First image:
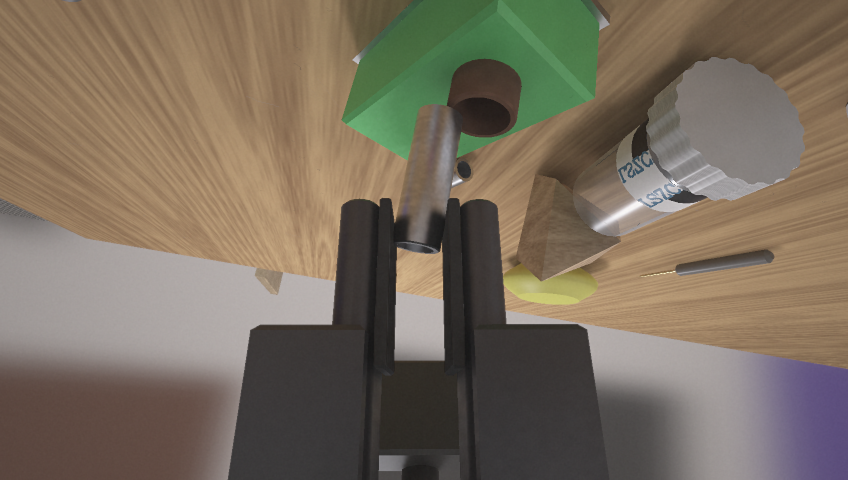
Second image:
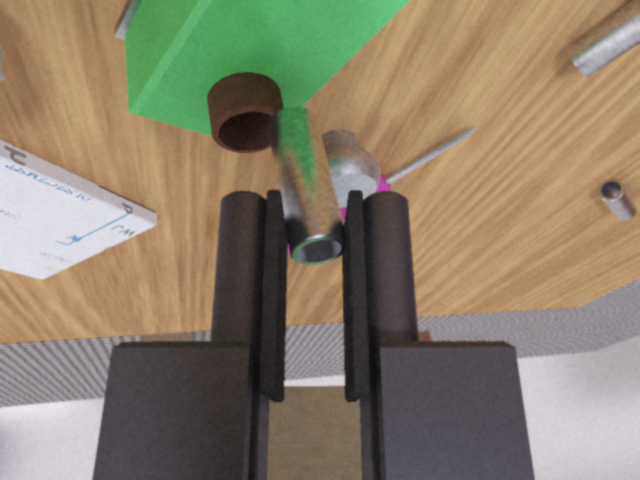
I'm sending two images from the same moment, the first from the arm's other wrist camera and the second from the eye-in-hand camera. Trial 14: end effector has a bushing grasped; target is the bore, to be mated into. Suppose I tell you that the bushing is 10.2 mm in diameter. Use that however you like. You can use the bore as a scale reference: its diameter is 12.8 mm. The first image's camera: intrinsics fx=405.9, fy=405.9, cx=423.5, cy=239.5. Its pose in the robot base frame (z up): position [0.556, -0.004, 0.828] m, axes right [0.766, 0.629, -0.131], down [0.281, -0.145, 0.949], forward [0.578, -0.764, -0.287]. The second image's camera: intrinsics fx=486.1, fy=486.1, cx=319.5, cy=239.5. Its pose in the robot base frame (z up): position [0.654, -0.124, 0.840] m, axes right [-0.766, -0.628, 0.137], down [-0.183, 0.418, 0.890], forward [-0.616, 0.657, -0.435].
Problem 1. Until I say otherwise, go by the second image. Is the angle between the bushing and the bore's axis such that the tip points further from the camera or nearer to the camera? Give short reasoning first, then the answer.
If it were straight, the bushing would be seen about 54° from end-on
It's seen about 46° from end-on
Its back end leans 54 - 46 = 8° nearer to the camera, so its tip points further from the camera
Final answer: Further

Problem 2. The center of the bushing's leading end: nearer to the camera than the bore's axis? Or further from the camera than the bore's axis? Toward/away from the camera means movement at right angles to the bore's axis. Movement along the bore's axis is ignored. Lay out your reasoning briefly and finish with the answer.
The second image: tip at (292, 125), bore at (250, 132)
The first image: tip at (440, 117), bore at (480, 117)
Let g be the gap along the axis, d the offset away from the second image's camera, and s the offset to the right in the second image
s ≈ 8.7 mm
In the second image it looks -0.2 mm out along the axis: 0.8 g + 0.59 d - 0.03 s = -0.2
In the first image it looks 1.1 mm out along the axis: 0.8 g - 0.6 d = 1.1
Solving: g = 0.7 mm, d = -0.9 mm
Final answer: Nearer

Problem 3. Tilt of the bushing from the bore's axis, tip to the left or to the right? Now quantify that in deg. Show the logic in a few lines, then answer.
Tip at (292, 125)
20 mm back along its center line: (309, 205)
If it were straight, that would be at (311, 212)
The difference has a component of 0.6 px to the left
At about 5.43 px/mm, that's 0.6 / 5.43 = 0.1 mm
Its back end leans asin(0.1 / 20) = 0° that way
Final answer: 0 degrees

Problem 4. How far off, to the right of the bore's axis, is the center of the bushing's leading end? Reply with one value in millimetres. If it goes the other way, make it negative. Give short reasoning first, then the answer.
Tip at (292, 125), bore at (250, 132)
Gap along the axis ≈ 0.8 mm
Pushed straight in, it lands at (292, 122)
Its miss has a component of 42.9 px to the right
Scale that way ≈ 4.93 px/mm
Offset = 42.9 / 4.93 = 8.7 mm
Final answer: 8.7

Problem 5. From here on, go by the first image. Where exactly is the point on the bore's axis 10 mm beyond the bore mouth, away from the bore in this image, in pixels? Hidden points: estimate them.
(473, 157)

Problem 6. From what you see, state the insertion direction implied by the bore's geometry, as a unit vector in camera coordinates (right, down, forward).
[0.19, -0.93, 0.33]

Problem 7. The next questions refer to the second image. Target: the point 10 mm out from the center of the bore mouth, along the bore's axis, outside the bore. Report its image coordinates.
(257, 174)

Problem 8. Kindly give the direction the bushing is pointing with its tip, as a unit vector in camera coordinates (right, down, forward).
[-0.18, -0.85, 0.50]

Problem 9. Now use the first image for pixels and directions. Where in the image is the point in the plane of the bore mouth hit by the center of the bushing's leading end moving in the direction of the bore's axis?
(440, 114)

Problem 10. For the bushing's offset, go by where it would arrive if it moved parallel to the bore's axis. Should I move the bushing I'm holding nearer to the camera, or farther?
I should move it nearer.

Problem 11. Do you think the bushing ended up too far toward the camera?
No
